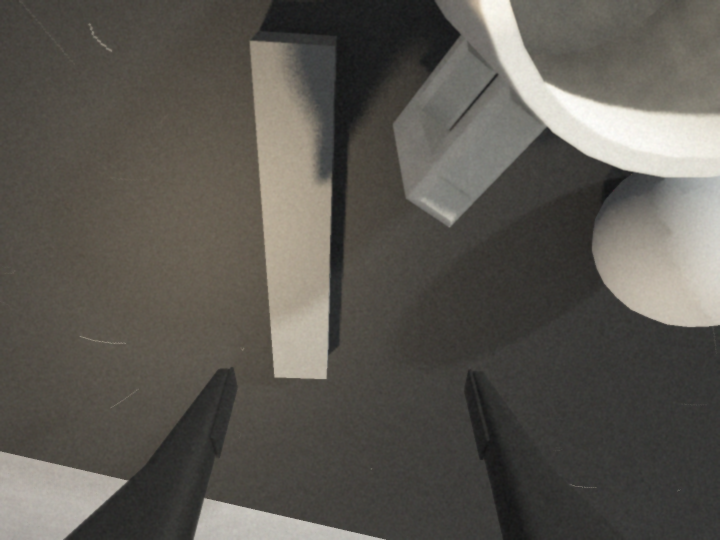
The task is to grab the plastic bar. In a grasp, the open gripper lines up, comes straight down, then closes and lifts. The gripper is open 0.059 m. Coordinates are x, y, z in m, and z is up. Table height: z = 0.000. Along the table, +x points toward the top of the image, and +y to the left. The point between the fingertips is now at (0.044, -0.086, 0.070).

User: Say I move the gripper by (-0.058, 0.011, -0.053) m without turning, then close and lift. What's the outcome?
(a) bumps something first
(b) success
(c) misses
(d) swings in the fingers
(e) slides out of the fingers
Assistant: c
